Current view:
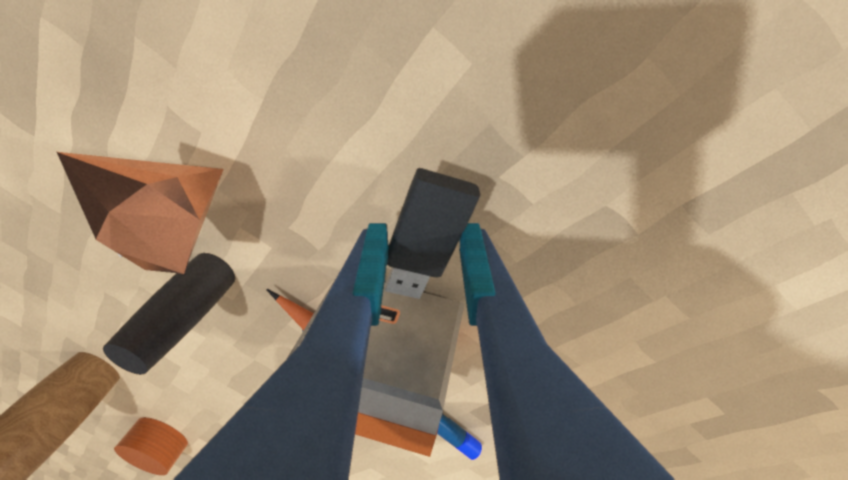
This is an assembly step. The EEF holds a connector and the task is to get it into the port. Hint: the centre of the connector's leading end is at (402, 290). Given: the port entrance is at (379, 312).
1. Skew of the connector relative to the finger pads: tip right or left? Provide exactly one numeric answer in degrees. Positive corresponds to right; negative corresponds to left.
-18.5

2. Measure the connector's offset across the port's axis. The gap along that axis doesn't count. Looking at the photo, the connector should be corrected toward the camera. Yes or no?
No

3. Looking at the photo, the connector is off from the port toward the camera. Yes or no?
Yes

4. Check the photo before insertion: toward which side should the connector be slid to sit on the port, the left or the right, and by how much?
The left, 7.2 mm

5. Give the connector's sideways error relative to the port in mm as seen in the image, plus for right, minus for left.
+7.2 mm

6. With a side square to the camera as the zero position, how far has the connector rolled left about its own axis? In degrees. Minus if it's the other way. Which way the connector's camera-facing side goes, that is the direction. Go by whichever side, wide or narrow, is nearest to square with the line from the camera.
-14.8

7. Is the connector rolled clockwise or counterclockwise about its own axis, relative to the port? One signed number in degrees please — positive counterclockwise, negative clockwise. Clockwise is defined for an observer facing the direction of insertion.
13.9

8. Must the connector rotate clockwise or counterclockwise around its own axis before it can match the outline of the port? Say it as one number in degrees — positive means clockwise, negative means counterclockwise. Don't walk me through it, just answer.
13.9

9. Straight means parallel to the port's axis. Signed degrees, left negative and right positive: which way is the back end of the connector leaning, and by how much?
+11.3°

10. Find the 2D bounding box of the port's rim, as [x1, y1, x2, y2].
[360, 303, 397, 322]

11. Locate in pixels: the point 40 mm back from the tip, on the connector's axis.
(444, 192)

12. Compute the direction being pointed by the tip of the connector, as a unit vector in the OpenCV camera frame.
[-0.32, 0.75, 0.58]

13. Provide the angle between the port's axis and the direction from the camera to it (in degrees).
41.0°

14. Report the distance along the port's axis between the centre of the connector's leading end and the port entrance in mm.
16.1 mm

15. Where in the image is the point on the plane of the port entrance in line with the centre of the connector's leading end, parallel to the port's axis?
(398, 322)
